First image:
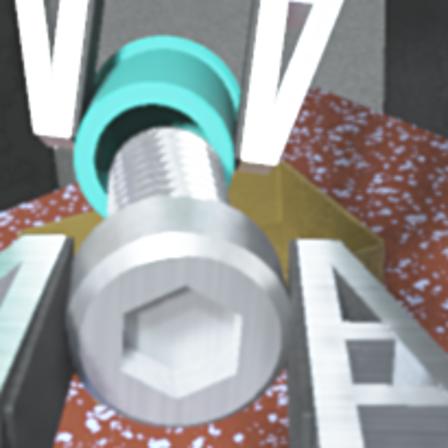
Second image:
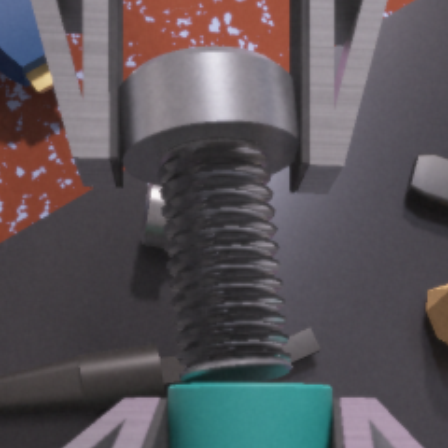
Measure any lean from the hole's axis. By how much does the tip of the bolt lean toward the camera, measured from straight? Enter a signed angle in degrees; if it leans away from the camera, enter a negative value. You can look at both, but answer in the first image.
5.6°

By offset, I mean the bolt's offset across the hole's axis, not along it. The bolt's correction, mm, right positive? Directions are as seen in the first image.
-2.2 mm

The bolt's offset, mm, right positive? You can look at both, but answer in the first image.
2.2 mm

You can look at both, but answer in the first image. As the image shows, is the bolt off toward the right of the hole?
Yes

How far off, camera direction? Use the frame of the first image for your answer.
1.4 mm too far from the camera.

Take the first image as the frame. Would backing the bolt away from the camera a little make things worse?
Yes

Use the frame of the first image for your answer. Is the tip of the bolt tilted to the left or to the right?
The tip is tilted to the left.

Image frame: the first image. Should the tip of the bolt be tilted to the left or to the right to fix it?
The tip should be tilted to the right.
